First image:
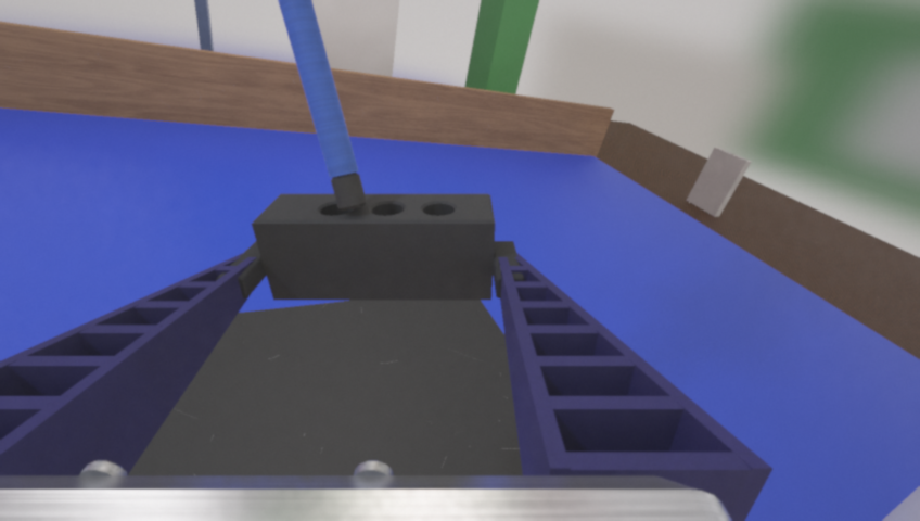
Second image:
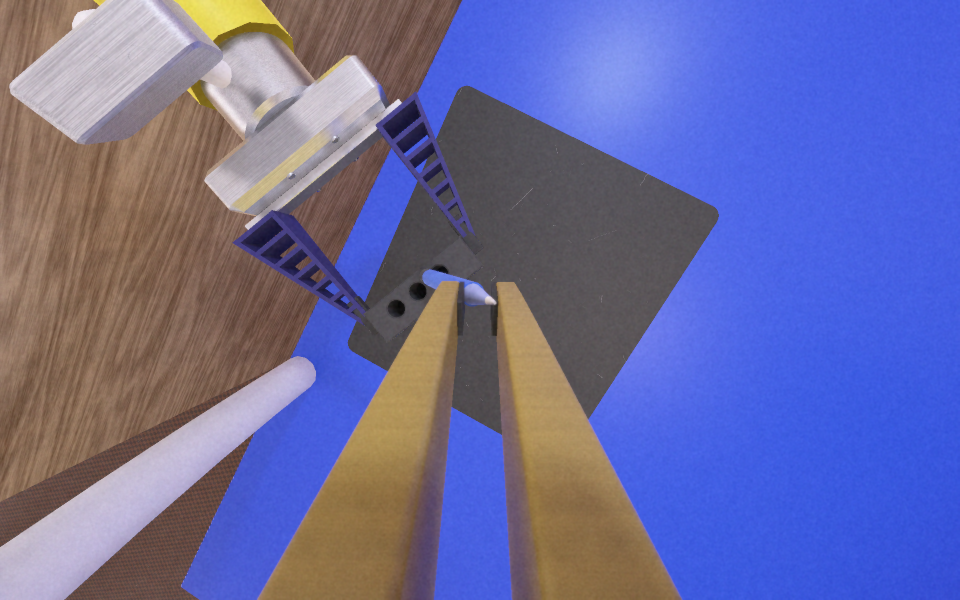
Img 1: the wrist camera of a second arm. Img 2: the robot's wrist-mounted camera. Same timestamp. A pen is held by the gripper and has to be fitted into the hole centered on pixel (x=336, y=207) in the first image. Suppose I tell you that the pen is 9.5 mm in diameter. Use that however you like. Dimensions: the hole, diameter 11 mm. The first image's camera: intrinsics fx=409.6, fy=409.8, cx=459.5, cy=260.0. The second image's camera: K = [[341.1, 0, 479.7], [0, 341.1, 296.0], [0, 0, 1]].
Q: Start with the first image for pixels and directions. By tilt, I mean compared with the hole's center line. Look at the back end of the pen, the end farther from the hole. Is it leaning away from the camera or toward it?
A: Away

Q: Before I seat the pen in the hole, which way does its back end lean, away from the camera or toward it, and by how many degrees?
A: Away from the camera, by 19 degrees.

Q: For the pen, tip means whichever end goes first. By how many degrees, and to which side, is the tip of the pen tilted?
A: 7° to the right

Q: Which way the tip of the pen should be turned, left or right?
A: It should be turned to the left.

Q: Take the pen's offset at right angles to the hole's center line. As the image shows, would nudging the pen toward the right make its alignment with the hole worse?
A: Yes

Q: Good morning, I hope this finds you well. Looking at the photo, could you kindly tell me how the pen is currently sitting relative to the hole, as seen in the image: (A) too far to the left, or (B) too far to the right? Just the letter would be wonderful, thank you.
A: B

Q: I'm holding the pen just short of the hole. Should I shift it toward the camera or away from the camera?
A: I should shift it away from the camera.

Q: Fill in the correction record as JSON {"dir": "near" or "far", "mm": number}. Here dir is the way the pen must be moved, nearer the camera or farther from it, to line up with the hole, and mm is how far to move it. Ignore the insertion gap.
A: {"dir": "far", "mm": 5.6}

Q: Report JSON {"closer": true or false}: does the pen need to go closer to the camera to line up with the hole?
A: {"closer": false}
